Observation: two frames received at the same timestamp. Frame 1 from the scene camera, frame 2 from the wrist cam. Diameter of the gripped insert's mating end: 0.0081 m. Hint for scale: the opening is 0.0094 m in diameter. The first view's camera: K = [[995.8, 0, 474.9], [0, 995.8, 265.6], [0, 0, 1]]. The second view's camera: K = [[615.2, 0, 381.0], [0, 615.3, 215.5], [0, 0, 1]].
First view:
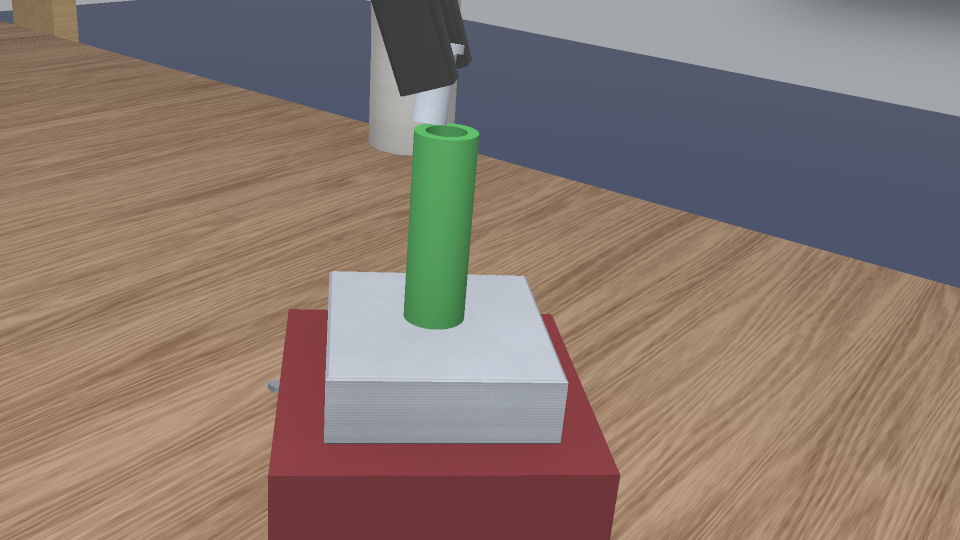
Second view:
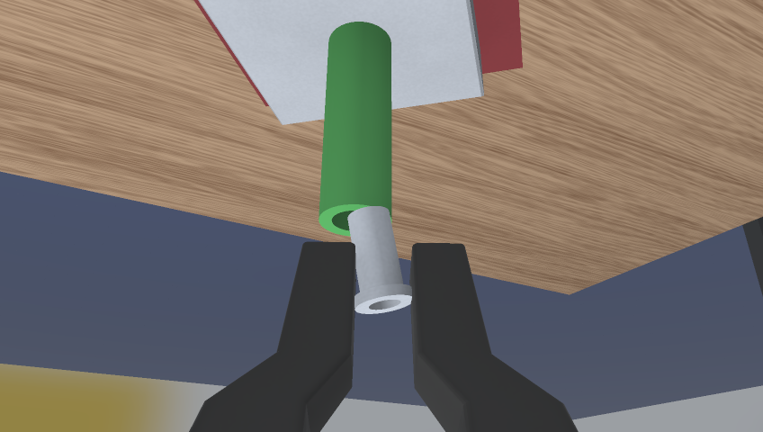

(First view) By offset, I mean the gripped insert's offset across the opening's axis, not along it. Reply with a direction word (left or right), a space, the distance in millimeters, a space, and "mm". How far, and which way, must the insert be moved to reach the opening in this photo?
right 4 mm
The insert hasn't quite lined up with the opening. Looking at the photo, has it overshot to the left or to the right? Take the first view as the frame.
It has overshot to the left.
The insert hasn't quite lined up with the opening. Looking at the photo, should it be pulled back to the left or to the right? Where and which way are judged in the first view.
It should be pulled back to the right.
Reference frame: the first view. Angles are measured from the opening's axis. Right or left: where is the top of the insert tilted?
right
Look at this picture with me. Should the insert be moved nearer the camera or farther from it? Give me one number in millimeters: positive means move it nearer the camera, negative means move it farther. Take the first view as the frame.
+3 mm
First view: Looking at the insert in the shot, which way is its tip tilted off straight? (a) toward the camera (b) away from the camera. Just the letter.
a
